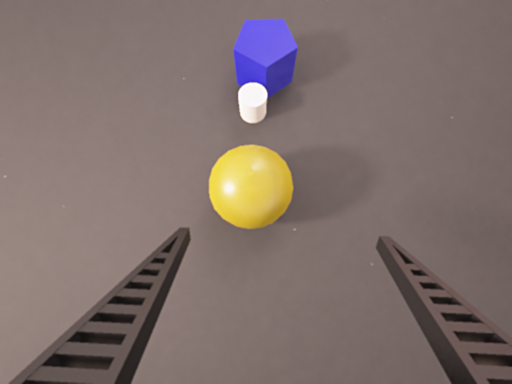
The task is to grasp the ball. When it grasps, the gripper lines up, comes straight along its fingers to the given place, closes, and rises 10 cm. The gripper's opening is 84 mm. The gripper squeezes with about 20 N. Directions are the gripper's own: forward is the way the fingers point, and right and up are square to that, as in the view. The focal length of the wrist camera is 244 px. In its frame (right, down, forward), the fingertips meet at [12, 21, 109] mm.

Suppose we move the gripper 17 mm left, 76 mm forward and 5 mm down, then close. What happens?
It's held firmly, and lifts cleanly.

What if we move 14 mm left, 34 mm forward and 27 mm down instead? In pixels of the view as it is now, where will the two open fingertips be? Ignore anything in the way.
[187, 234] and [321, 240]

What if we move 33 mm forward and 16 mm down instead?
[208, 220] and [348, 226]

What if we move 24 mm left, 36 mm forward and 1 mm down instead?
[167, 194] and [310, 200]

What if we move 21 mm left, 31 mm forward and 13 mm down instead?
[172, 216] and [314, 222]
